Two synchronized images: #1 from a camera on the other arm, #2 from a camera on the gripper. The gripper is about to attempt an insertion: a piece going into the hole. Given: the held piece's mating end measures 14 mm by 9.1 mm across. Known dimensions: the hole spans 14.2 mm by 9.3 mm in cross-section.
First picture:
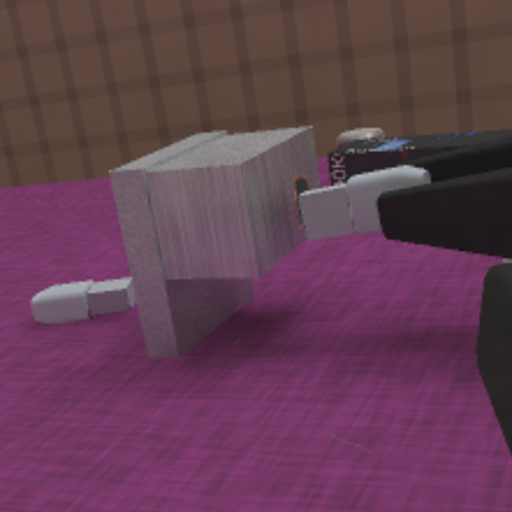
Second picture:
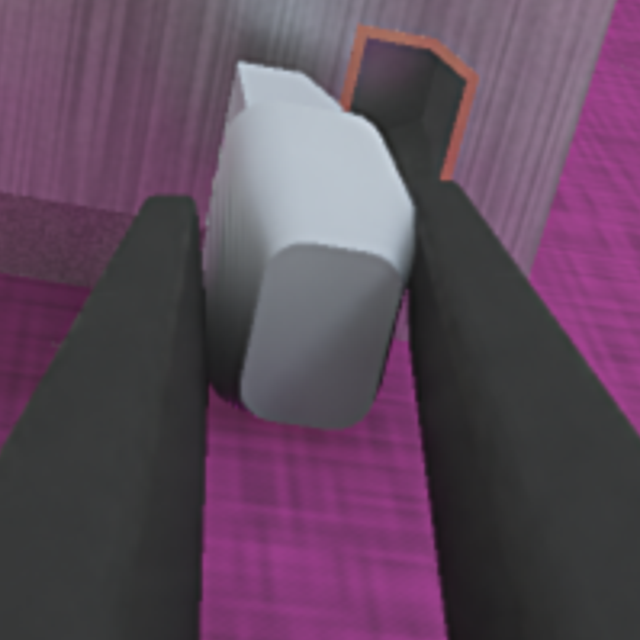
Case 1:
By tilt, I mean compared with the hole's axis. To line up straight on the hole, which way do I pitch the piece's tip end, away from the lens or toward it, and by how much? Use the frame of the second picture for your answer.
Toward the lens, 5°
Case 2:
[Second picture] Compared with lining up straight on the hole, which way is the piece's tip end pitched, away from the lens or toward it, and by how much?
Away from the lens, 5°
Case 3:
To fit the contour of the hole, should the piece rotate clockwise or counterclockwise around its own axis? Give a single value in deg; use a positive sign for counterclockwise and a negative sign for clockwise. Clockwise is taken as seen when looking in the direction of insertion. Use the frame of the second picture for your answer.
1
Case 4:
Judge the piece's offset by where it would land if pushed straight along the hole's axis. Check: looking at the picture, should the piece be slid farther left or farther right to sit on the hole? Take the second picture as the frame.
Farther right
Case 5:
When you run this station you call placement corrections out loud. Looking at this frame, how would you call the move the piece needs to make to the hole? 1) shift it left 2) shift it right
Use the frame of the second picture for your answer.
2
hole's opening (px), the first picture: (303, 199)
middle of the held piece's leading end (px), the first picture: (307, 214)
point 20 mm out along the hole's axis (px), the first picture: (363, 195)
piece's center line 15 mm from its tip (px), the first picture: (353, 206)
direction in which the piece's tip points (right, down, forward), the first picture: [-0.86, 0.09, 0.51]
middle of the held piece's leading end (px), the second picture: (274, 151)
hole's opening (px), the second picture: (400, 124)
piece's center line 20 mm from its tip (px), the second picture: (295, 236)
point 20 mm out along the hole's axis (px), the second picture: (421, 225)
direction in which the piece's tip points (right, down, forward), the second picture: [-0.06, -0.41, 0.91]
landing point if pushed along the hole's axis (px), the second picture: (274, 126)
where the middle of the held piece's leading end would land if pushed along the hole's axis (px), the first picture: (291, 215)
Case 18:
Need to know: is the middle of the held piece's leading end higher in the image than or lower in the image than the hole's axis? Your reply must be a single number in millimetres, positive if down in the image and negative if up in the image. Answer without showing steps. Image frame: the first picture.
5
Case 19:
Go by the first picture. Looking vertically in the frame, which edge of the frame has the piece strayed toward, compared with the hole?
The bottom edge
